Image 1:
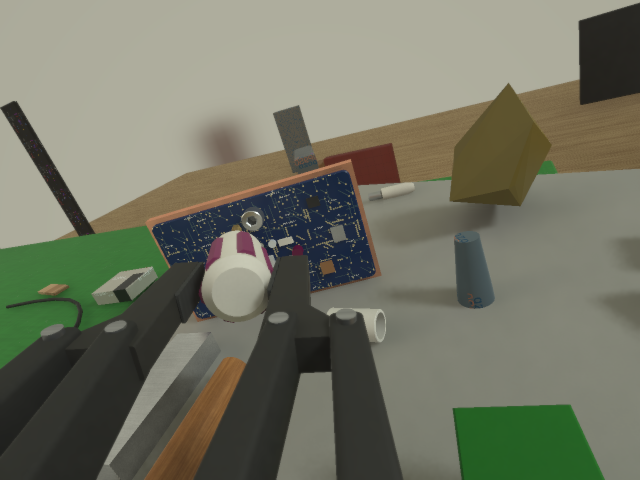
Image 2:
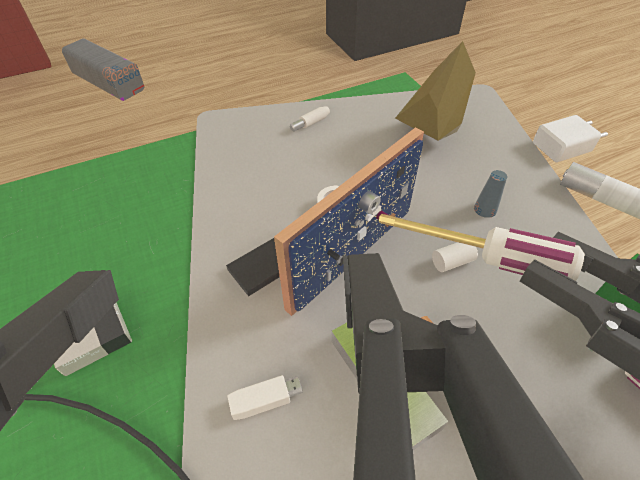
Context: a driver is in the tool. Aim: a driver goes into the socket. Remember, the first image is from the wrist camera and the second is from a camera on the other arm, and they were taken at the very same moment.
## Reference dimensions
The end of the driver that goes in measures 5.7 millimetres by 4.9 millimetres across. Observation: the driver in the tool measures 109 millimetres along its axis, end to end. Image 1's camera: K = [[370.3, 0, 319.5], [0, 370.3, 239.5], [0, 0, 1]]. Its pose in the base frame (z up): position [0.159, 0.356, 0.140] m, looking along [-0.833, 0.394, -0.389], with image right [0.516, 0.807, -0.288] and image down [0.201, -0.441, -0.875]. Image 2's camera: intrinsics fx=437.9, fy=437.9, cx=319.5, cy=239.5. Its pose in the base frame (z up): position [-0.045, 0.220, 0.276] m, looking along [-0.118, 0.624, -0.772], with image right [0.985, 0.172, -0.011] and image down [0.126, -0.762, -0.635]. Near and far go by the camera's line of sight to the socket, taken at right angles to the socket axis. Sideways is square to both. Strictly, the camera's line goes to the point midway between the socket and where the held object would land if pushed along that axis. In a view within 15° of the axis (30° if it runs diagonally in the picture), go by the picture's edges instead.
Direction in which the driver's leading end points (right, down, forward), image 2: [-0.88, -0.25, 0.40]
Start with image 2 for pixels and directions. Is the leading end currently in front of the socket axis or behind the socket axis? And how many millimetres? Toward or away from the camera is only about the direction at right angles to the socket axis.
In front, 5.3 mm
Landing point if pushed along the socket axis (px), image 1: [239, 222]
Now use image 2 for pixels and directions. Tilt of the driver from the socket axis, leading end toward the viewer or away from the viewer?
Toward
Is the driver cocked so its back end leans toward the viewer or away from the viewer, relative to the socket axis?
Away
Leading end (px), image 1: [236, 229]
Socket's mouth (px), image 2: [374, 205]
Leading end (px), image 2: [380, 218]
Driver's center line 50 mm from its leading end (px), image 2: [463, 238]
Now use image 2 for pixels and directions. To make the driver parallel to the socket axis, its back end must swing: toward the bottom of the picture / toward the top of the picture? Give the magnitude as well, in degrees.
Down, 18°
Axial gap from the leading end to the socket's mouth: 9.7 mm
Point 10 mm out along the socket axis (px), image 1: [248, 227]
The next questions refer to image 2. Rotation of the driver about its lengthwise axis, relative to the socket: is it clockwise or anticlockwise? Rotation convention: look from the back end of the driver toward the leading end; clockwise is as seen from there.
Clockwise
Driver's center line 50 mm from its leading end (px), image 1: [237, 248]
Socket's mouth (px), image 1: [251, 221]
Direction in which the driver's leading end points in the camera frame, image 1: [-0.22, -0.20, 0.96]
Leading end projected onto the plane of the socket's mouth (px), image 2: [367, 210]
